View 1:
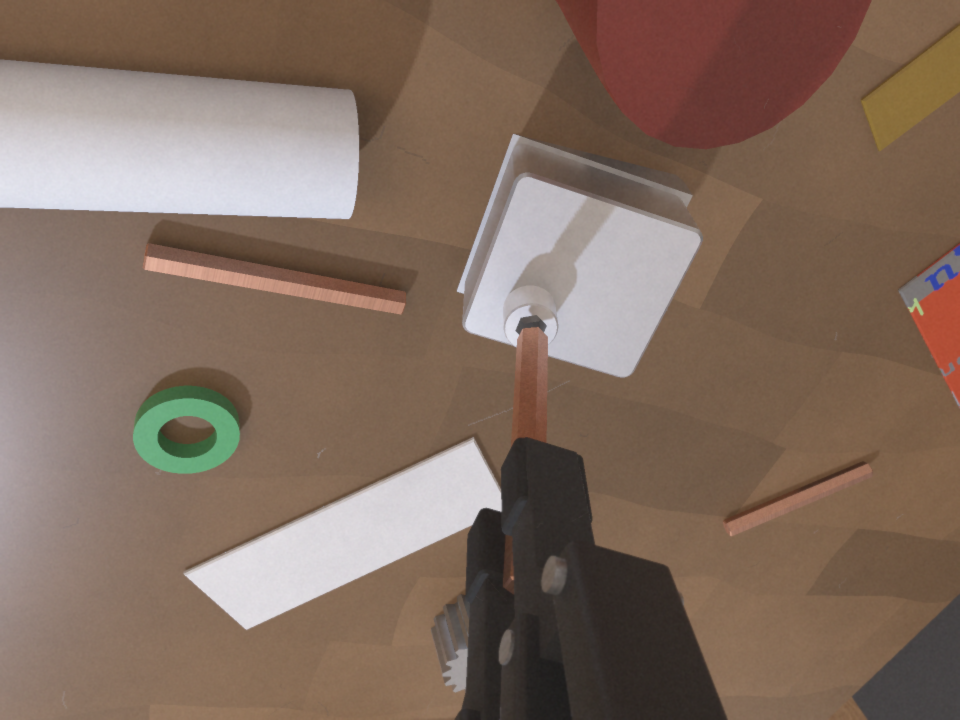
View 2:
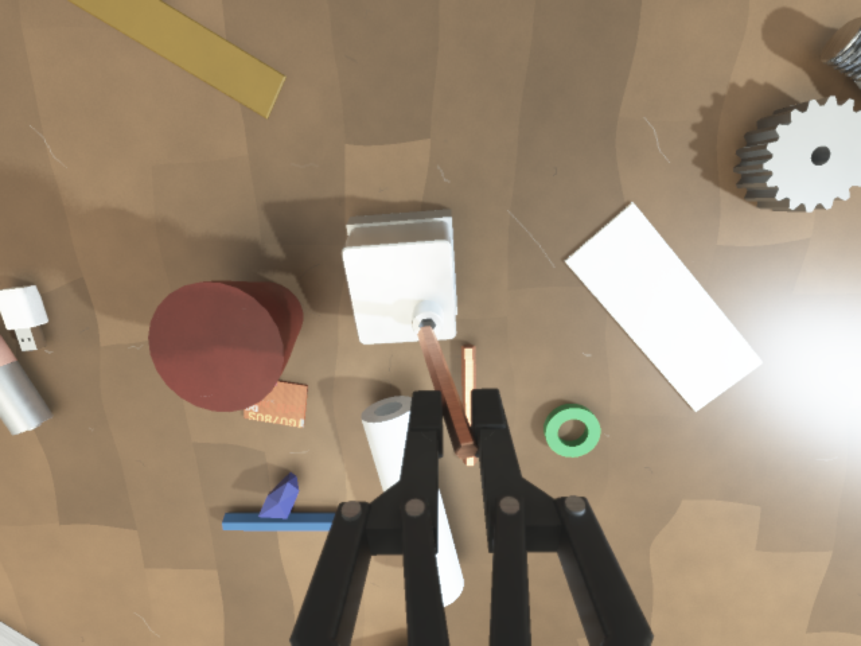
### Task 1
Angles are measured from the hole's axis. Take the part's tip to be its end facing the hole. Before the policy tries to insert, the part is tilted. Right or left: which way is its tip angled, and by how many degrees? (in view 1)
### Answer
Right, 4.8 degrees

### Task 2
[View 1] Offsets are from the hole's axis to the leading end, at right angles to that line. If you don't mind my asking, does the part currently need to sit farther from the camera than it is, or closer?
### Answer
farther

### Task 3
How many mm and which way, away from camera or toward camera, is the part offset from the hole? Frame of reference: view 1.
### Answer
0.6 mm toward the camera.

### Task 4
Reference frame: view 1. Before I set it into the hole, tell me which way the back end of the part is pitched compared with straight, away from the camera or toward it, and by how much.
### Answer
Away from the camera by 10.7°

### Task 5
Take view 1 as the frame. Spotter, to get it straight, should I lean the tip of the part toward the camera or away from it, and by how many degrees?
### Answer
Away from the camera, 10.7°

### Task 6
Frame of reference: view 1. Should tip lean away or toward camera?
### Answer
away
